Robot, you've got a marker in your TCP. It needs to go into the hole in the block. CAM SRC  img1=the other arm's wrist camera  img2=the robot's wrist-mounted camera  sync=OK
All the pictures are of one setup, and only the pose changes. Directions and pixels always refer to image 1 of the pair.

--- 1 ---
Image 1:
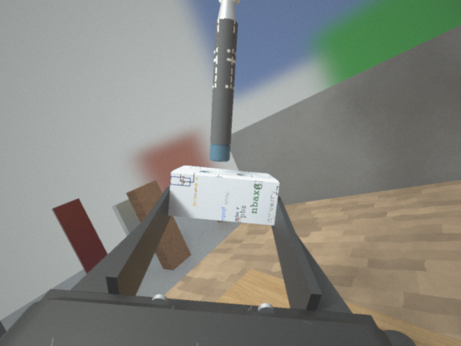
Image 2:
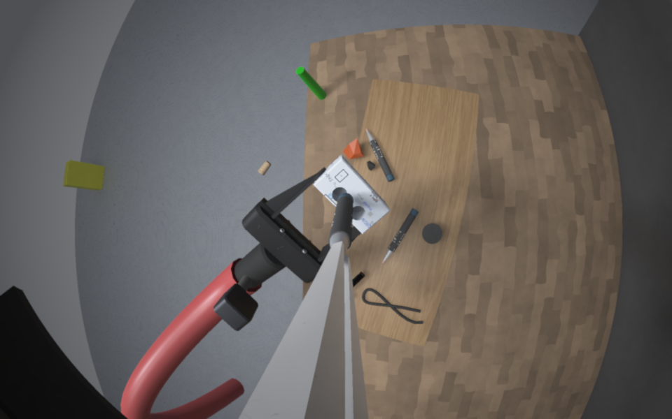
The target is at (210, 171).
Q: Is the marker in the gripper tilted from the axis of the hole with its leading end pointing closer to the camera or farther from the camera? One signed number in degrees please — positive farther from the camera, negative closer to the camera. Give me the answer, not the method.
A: 4

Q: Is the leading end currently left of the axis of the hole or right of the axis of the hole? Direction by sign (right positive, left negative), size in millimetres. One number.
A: 5.4

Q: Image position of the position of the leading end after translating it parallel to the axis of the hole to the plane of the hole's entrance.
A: (218, 172)

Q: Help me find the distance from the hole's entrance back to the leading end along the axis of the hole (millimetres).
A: 7.8 mm

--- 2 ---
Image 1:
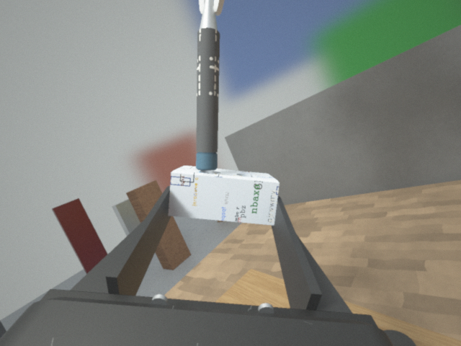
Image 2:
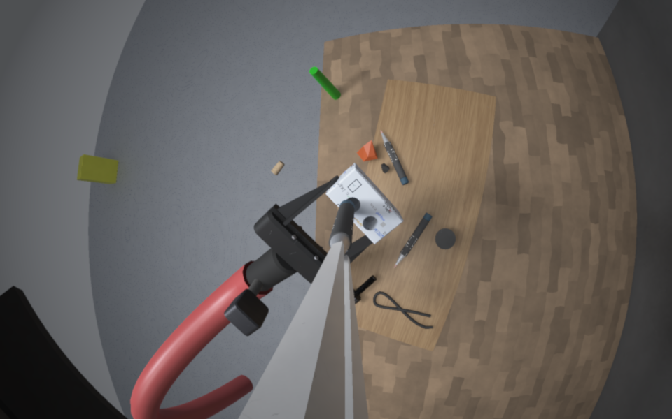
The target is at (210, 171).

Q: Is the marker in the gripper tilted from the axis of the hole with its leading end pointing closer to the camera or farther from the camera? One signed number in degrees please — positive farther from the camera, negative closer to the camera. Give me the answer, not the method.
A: -2

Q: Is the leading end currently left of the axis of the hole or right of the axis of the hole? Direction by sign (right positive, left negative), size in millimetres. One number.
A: -2.4

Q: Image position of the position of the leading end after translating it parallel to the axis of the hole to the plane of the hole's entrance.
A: (206, 172)

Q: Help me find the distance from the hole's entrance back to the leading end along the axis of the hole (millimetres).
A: 1.7 mm

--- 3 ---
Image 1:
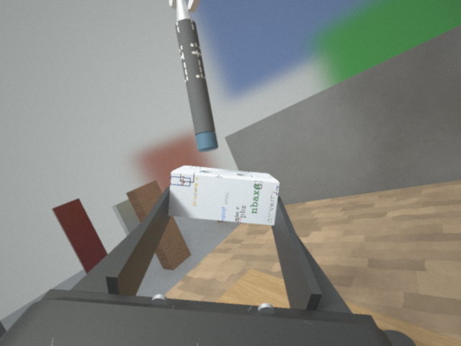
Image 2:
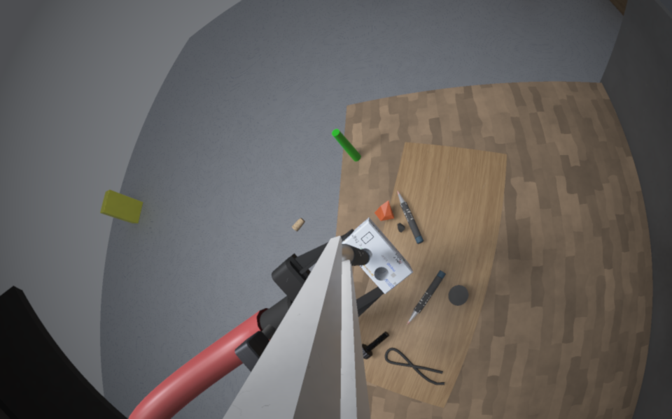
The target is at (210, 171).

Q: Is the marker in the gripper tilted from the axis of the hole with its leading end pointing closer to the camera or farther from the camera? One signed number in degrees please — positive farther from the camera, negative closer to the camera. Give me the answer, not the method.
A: -8

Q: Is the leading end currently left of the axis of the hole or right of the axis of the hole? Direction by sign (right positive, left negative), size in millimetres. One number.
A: -2.3

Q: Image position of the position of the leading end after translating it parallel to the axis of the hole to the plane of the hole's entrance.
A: (206, 171)

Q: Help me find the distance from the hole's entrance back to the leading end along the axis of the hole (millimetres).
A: 13.9 mm

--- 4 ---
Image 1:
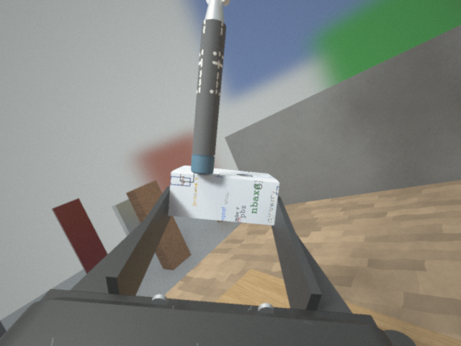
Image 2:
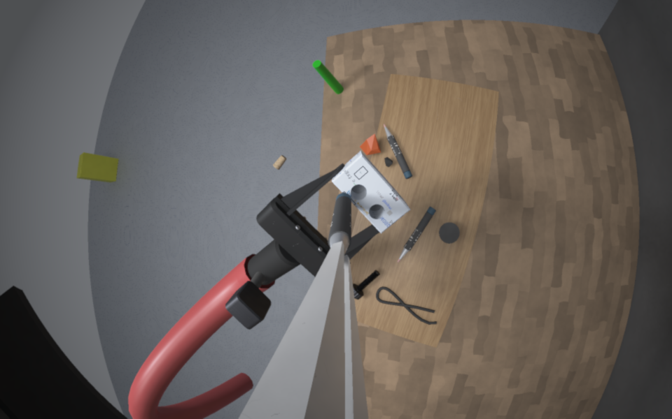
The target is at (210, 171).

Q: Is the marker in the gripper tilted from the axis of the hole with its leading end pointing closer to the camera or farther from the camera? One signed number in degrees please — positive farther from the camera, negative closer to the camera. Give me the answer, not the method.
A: 0

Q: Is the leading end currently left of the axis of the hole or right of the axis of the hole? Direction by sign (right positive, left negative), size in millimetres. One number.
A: -4.9

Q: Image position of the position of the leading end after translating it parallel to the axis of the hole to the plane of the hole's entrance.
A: (202, 174)

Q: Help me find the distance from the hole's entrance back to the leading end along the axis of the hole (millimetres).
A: 0.6 mm

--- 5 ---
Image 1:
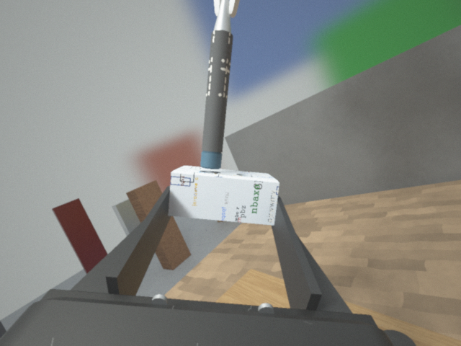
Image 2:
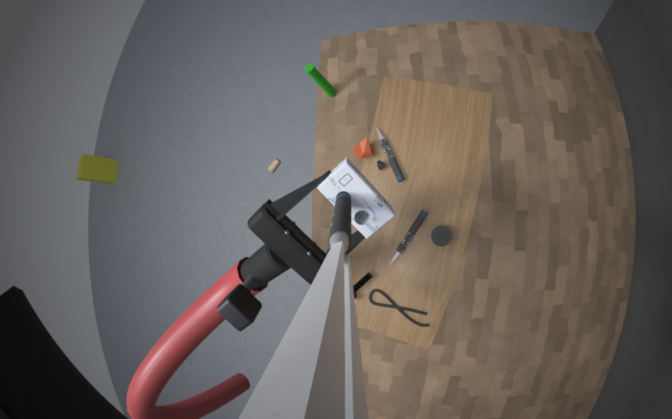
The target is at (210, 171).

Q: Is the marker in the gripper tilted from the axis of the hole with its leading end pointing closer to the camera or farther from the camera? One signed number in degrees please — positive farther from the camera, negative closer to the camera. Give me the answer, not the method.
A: 0

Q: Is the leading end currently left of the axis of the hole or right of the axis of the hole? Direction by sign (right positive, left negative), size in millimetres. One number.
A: 0.0

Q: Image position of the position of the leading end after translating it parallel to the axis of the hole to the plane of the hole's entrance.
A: (210, 171)

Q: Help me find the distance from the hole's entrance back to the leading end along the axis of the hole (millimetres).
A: 2.4 mm

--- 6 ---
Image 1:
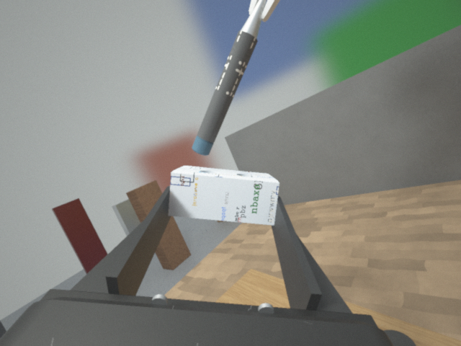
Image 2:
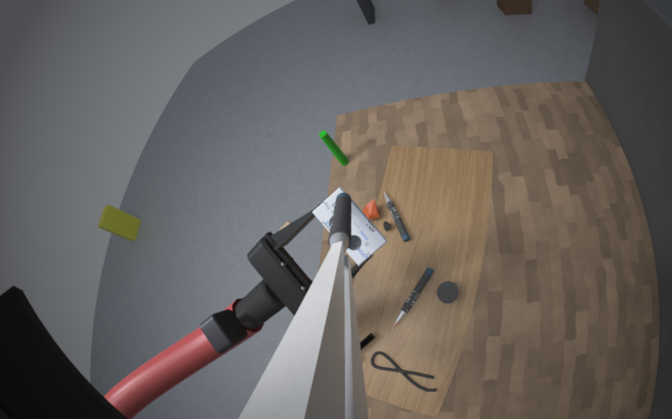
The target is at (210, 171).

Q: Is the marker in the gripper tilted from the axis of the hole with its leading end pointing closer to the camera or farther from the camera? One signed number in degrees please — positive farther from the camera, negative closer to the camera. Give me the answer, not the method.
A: 13

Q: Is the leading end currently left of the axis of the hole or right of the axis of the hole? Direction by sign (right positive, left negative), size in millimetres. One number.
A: -8.1

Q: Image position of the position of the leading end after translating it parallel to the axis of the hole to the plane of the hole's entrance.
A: (198, 167)

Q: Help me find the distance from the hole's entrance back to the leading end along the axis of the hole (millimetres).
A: 11.3 mm
